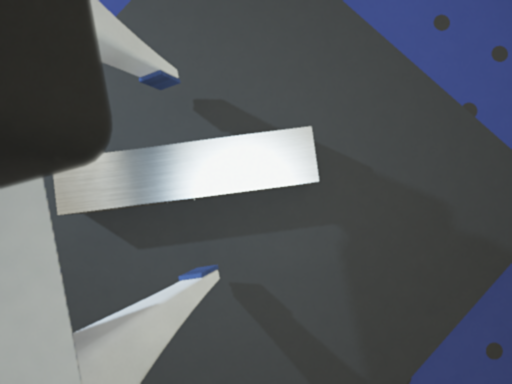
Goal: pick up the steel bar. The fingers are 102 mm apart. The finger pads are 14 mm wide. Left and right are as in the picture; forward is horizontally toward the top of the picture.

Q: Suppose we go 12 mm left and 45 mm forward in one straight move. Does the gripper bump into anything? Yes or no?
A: Yes
